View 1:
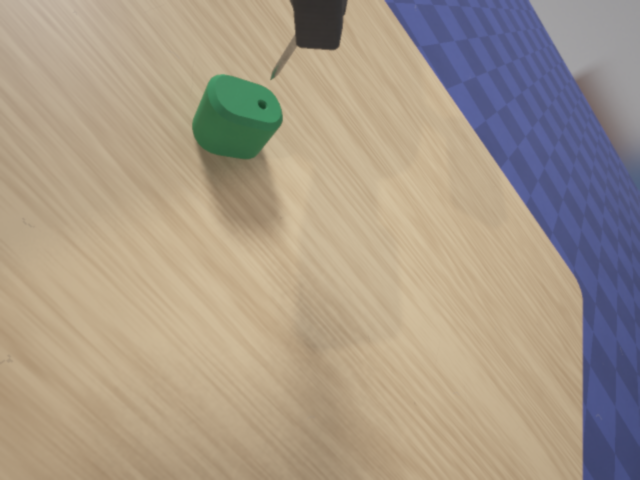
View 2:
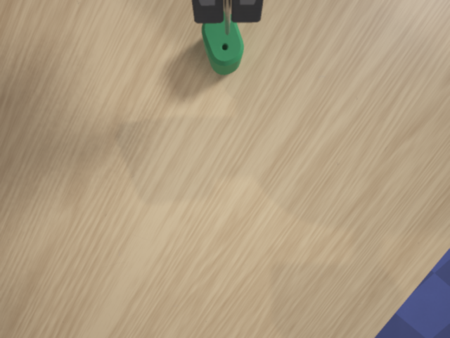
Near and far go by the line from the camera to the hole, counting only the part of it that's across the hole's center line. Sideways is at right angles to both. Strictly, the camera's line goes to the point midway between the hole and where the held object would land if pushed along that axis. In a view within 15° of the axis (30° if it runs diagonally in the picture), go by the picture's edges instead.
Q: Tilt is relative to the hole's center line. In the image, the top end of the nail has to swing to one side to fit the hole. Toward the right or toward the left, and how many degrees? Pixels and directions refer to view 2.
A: Toward the right, 1.6°
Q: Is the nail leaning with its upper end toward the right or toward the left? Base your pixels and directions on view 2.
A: Its upper end is leaning toward the left.
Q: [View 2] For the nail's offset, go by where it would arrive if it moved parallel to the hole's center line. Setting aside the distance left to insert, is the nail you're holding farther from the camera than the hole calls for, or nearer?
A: Farther
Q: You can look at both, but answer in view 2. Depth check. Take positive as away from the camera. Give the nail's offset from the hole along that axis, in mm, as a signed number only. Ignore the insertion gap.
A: +1.8
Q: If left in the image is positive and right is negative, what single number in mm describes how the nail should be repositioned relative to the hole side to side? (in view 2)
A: +0.9 mm
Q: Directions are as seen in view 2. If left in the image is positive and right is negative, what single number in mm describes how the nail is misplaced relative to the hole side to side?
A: -0.9 mm
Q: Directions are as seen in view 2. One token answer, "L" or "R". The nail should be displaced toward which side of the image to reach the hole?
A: L
